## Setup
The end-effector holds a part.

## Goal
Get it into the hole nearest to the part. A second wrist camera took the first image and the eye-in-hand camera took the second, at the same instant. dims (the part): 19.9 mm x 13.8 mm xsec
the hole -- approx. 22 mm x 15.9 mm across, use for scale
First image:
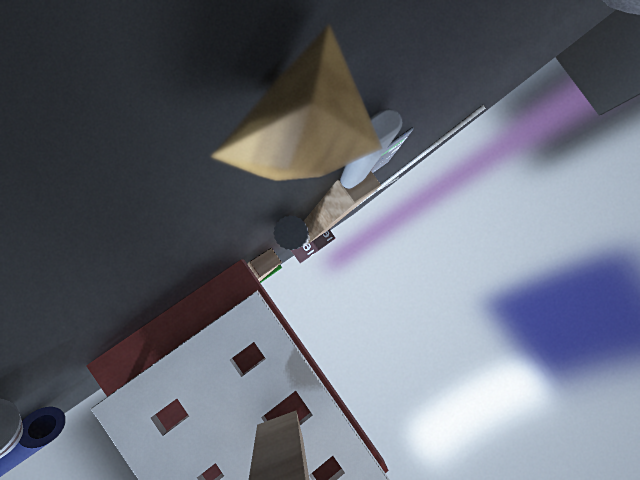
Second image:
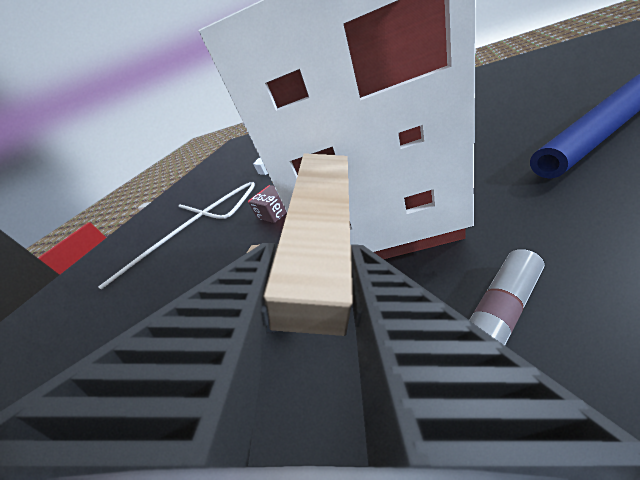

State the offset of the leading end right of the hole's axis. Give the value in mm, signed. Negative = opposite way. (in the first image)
-2.9
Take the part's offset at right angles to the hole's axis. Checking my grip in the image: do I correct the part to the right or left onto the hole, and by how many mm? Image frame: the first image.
Right, 2.9 mm
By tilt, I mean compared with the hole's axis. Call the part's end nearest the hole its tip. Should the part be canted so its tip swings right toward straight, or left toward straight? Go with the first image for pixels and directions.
Right
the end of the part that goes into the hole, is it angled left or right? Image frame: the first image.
left
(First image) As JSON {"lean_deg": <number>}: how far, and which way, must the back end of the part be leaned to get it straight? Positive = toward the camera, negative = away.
{"lean_deg": -4}
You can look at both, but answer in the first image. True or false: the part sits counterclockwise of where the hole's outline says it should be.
False.
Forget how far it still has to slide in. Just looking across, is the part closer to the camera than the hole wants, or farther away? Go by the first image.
farther away
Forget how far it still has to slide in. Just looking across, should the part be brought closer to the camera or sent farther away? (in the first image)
closer
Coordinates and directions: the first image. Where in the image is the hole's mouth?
(287, 416)
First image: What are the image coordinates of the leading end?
(280, 431)
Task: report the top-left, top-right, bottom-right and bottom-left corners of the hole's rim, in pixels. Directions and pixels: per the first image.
(260, 417), (295, 390), (313, 415), (278, 442)
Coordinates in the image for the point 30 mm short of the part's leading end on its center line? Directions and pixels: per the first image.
(280, 471)
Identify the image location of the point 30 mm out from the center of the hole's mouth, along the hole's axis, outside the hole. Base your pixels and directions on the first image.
(284, 457)
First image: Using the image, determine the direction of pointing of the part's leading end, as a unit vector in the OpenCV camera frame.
[-0.15, 0.16, 0.98]
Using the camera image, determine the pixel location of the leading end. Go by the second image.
(325, 168)
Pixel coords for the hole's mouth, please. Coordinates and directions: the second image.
(316, 168)
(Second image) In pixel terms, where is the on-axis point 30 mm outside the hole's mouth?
(316, 198)
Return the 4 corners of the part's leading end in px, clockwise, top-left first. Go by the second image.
(305, 154), (346, 156), (343, 181), (305, 179)
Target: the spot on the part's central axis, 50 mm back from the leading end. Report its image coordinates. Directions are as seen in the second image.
(317, 235)
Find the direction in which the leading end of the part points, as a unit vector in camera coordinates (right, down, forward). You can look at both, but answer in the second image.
[0.07, -0.65, 0.76]
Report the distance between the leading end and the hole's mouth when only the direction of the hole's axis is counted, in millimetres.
5.8 mm
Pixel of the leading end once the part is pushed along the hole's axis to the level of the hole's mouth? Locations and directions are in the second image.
(324, 163)
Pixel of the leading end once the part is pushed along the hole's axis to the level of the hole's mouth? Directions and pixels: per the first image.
(280, 424)
